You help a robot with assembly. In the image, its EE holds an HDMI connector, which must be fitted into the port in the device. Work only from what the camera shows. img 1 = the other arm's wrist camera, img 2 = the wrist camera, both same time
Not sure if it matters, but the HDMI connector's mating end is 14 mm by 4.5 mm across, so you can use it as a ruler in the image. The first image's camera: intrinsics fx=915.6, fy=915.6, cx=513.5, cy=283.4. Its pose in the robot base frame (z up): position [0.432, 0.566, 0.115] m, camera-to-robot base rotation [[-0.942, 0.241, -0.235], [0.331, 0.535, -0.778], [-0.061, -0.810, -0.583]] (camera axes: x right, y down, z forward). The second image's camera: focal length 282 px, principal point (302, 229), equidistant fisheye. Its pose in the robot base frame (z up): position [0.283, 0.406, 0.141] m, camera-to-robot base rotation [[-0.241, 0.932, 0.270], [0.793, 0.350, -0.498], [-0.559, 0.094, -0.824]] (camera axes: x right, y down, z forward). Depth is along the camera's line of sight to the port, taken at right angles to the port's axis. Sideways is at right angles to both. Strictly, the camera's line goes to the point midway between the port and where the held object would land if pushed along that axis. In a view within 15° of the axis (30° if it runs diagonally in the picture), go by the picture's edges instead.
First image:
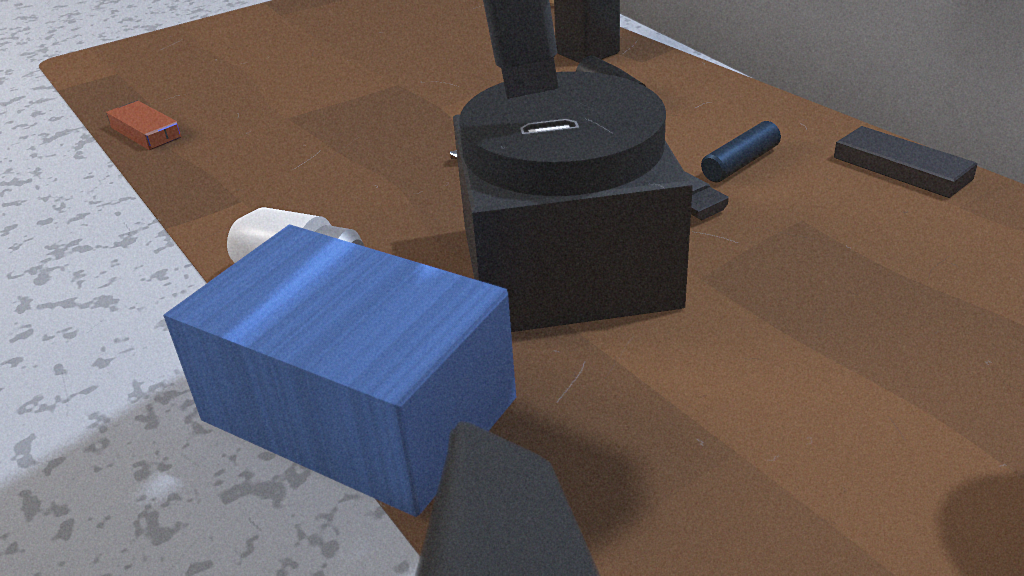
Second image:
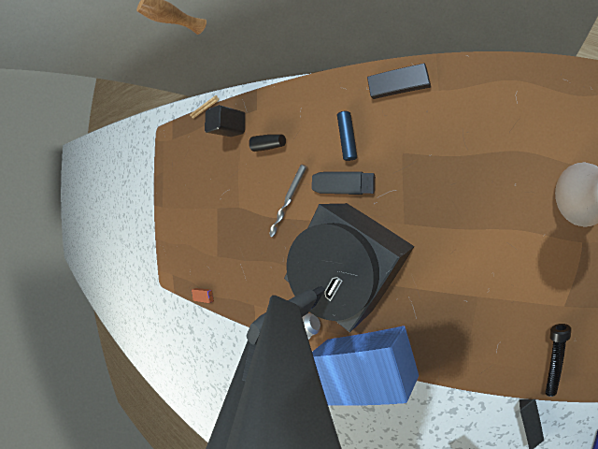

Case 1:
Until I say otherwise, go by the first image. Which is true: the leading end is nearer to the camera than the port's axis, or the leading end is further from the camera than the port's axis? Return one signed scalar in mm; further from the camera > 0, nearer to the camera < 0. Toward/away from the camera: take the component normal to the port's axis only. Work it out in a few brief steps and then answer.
The first image: leading end at (532, 90), port at (548, 126)
The second image: leading end at (317, 295), port at (332, 288)
Let g be the gap along the axis, d the offset away from the first image's camera, and s the offset to the right in the first image
s ≈ -4.1 mm
In the first image it looks 9.6 mm out along the axis: 0.9 g + 0.44 d = 9.6
In the second image it looks -0.5 mm across the axis (down is positive): -0.95 d - 0.31 s = -0.5
Solving: g = 9.8 mm, d = 1.9 mm
So: 1.9

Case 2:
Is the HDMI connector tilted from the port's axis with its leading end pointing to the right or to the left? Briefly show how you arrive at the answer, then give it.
Leading end at (532, 90)
20 mm back along its center line: (519, 18)
If it were straight, that would be at (528, 17)
The difference has a component of 8.8 px to the left
At about 3.91 px/mm, that's 8.8 / 3.91 = 2.3 mm
Its rear end leans asin(2.3 / 20) = 7° that way, so its leading end points to the right
So: Right

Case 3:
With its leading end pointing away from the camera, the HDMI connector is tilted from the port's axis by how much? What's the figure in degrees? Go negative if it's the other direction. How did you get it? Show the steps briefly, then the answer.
Leading end at (532, 90)
20 mm back along its center line: (519, 18)
If it were straight, that would be at (528, 17)
The difference has a component of 0.1 px nearer to the camera
At about 1.36 px/mm, that's 0.1 / 1.36 = 0.1 mm
Its rear end leans asin(0.1 / 20) = 0° that way
So: 0

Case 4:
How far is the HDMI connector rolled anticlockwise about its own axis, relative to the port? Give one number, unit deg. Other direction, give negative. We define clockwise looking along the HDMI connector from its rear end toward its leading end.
-3

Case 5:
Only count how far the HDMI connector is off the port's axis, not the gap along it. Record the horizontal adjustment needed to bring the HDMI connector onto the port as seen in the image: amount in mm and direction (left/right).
4.1 mm right

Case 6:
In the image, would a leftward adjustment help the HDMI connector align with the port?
No

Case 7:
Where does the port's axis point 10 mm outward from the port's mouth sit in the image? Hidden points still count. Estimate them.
(547, 91)

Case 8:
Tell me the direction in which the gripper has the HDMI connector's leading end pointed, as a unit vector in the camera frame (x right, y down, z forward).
[0.17, 0.80, 0.58]

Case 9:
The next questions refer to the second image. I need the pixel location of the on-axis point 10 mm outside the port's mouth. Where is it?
(323, 292)

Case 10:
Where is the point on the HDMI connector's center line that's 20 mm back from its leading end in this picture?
(295, 309)

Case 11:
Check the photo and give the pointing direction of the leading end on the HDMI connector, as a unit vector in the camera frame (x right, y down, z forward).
[0.61, -0.18, 0.77]

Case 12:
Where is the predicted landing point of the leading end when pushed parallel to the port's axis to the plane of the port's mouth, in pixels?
(326, 290)

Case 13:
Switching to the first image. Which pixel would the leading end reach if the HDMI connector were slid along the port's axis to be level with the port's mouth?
(533, 123)

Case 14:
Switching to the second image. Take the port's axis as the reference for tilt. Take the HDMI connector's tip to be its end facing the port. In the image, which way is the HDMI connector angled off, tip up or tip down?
Tip up

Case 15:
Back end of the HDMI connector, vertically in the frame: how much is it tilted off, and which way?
2°, down

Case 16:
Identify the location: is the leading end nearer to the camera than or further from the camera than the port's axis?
Further

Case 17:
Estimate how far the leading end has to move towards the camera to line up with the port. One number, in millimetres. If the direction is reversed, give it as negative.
4.5
